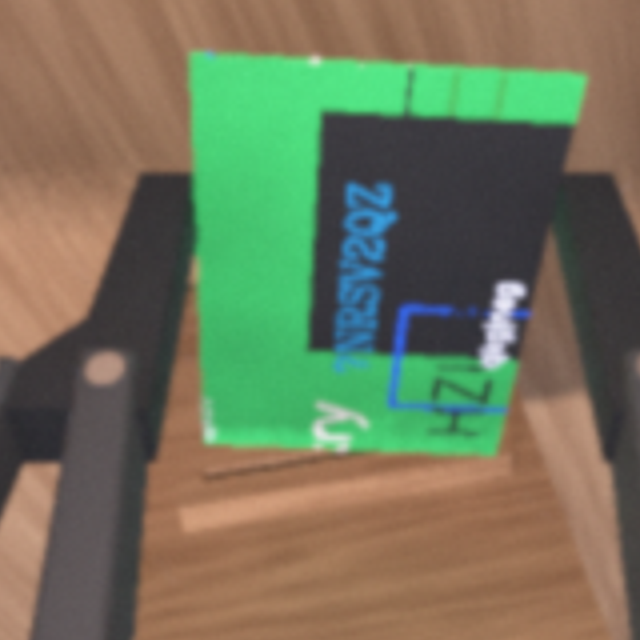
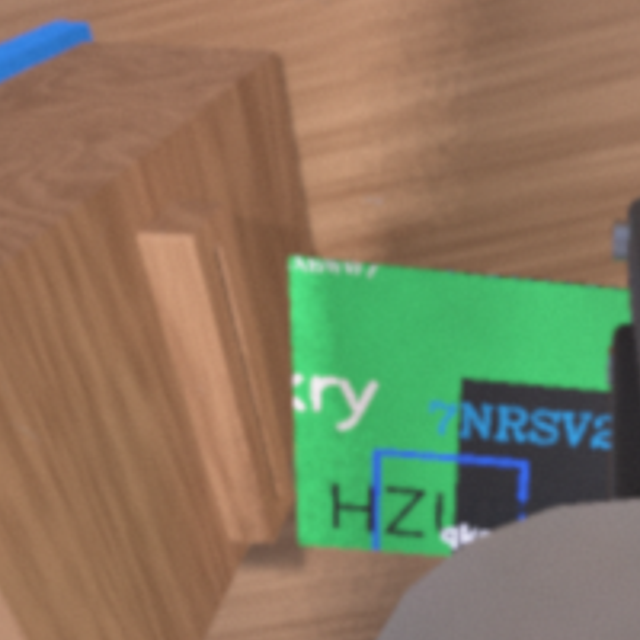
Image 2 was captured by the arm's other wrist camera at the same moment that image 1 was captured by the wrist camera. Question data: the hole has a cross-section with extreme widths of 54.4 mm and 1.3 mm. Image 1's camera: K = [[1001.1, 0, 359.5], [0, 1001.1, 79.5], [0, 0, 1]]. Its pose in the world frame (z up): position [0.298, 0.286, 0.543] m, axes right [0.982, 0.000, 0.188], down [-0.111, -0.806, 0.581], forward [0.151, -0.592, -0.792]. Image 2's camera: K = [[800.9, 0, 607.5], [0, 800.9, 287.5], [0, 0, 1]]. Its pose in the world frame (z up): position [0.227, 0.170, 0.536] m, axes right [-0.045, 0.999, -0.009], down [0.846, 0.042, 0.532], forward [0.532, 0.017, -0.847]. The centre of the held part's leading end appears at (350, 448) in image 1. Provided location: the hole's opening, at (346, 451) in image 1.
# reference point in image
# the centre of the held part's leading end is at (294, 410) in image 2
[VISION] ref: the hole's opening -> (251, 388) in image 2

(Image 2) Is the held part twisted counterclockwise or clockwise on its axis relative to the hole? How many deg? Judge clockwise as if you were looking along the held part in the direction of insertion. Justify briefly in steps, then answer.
Across its tip, its midline runs from (289, 264) to (298, 536)
Matched to the hole, that would run from (278, 278) to (307, 517)
So it's rolled about 11° clockwise
Answer: clockwise, 11°
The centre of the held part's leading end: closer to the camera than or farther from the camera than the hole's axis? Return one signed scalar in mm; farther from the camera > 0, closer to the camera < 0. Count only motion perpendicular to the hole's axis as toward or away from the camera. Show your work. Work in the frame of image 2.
Image 2: tip at (294, 410), hole at (251, 388)
Image 1: tip at (350, 448), hole at (346, 451)
Let g be the gap along the axis, d the offset away from image 2's camera, and s the offset downward in image 2
s ≈ 3.4 mm
In image 2 it looks 6.8 mm out along the axis: 0.92 g + 0.38 d = 6.8
In image 1 it looks 0.7 mm across the axis (right is positive): 0.52 d + 0.85 s = 0.7
Solving: g = 9.1 mm, d = -4.2 mm
Answer: -4.2
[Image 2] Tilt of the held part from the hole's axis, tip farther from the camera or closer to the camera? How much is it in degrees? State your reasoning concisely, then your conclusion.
If it were straight, the held part would be seen about 70° from end-on
It's seen about 73° from end-on
Its tail end leans 73 - 70 = 3° farther from the camera, so its tip points closer to the camera
Answer: closer, 3°
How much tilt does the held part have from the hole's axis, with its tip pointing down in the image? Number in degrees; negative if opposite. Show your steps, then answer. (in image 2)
Tip at (294, 410)
50 mm back along its center line: (596, 436)
If it were straight, that would be at (597, 422)
The difference has a component of 14.2 px down in the image
At about 6.07 px/mm, that's 14.2 / 6.07 = 2.3 mm
Its tail end leans asin(2.3 / 50) = 3° that way, so its tip points up in the image
Answer: -3
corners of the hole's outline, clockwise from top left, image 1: (211, 471), (475, 426), (477, 432), (211, 477)
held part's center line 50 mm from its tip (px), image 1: (370, 254)
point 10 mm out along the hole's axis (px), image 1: (346, 420)
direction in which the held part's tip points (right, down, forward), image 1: [-0.07, 0.82, 0.57]
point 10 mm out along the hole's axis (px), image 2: (310, 390)
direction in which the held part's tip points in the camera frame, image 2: [-0.99, -0.10, -0.06]
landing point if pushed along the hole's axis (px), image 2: (239, 408)
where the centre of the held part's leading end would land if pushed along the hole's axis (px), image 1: (350, 476)
